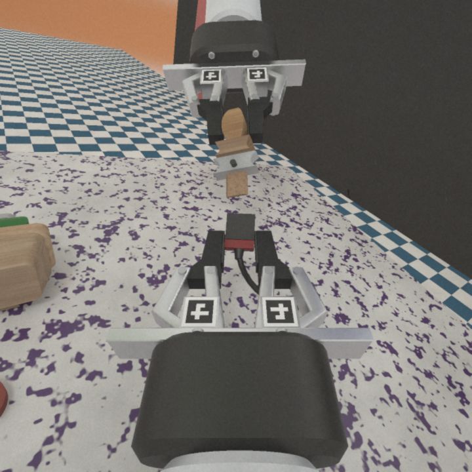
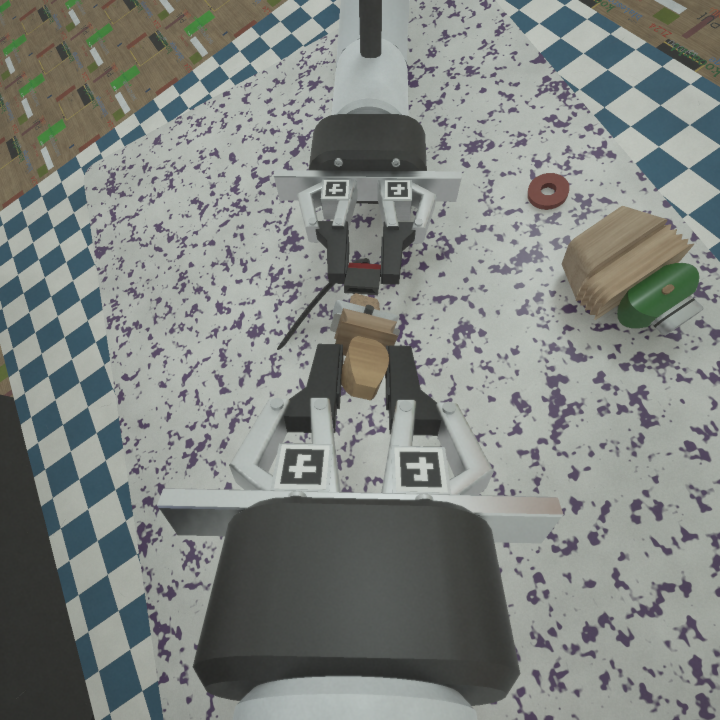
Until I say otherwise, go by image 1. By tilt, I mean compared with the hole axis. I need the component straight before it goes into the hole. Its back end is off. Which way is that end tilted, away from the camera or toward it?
Toward the camera.

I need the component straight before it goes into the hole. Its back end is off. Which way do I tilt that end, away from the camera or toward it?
Away from the camera.

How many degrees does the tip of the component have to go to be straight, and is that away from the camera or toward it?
4°, toward the camera

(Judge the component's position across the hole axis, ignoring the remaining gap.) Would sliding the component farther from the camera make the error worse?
No

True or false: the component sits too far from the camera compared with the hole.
False

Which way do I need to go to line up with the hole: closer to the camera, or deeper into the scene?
Deeper into the scene.

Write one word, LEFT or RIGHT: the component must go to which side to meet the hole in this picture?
RIGHT

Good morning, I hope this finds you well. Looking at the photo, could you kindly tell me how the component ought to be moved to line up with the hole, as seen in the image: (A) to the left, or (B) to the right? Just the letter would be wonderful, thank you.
B

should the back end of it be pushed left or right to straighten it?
right

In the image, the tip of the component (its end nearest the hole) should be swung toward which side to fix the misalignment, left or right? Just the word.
left
